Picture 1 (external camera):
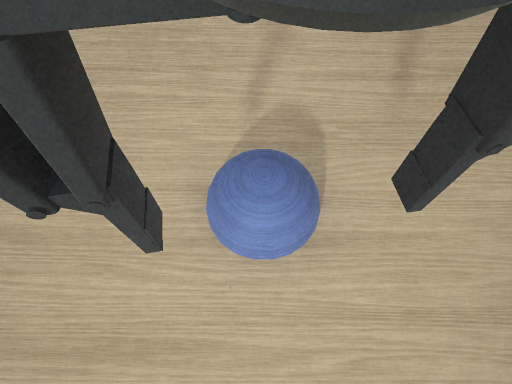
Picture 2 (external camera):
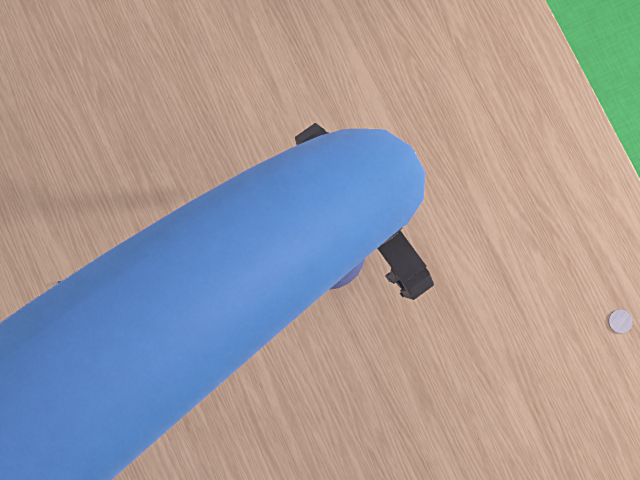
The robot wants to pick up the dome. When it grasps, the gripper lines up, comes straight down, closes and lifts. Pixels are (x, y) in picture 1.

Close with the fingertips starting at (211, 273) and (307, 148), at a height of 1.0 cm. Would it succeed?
Yes
